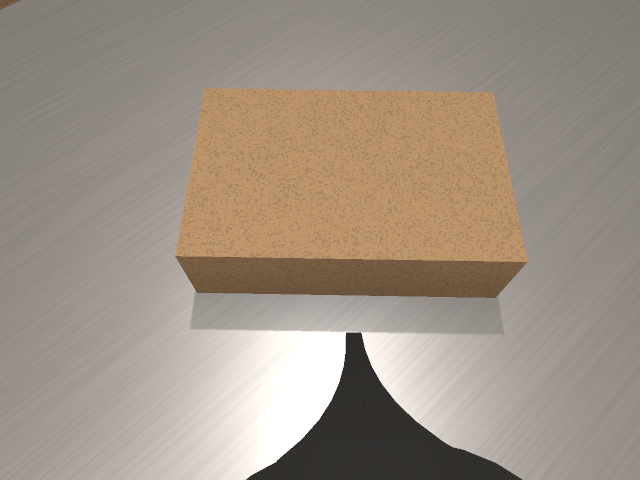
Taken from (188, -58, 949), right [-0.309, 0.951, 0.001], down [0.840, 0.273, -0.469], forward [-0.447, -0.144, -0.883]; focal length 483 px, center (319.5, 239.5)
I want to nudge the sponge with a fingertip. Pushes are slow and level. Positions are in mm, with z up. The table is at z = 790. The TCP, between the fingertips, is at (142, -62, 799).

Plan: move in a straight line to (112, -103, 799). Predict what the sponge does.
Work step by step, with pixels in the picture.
The push goes from (353, 338) to (264, 223).
In the picture, it goes mostly up.
The center of mass is at (347, 190). Projected to the push's height, it's at (346, 199).
The push's line passes left of the center of mass.
Pushing up, left of the center of mass, turns it clockwise.
Answer: It slides, and turns clockwise by about 20° (seen from above).
